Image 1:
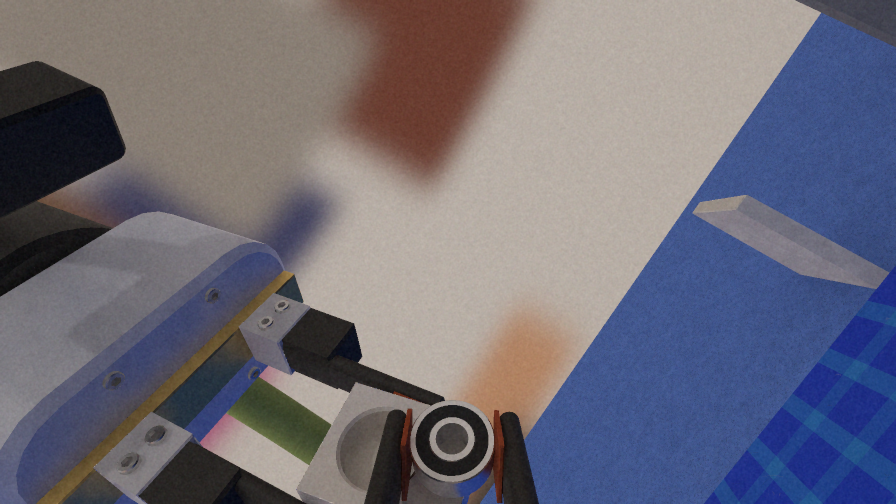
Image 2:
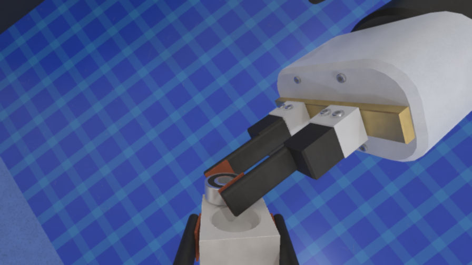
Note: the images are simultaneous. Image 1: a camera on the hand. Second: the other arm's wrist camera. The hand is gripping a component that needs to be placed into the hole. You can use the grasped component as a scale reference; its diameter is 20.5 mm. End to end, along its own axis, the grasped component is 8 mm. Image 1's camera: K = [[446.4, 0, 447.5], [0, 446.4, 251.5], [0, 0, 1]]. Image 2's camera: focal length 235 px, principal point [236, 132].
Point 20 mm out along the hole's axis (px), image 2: [235, 173]
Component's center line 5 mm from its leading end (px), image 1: [452, 444]
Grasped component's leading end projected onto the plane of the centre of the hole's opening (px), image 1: [453, 457]
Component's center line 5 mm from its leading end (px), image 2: [225, 185]
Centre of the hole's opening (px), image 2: [235, 216]

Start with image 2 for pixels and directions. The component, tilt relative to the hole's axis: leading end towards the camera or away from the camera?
Away

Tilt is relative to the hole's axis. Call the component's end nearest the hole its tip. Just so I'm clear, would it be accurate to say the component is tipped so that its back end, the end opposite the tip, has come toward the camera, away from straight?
Yes
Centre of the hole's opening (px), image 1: [380, 447]
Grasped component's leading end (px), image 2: [225, 194]
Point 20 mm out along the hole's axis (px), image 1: [372, 405]

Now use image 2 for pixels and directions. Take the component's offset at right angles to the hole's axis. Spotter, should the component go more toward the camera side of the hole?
Yes

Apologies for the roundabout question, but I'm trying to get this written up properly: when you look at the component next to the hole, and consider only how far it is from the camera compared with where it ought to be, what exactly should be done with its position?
Move it closer to the camera
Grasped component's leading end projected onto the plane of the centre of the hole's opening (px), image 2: [225, 197]
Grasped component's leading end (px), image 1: [453, 454]

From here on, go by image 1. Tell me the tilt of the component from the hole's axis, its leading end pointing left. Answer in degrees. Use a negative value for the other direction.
-2.1

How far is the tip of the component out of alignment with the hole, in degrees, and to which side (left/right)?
2.1 degrees, right
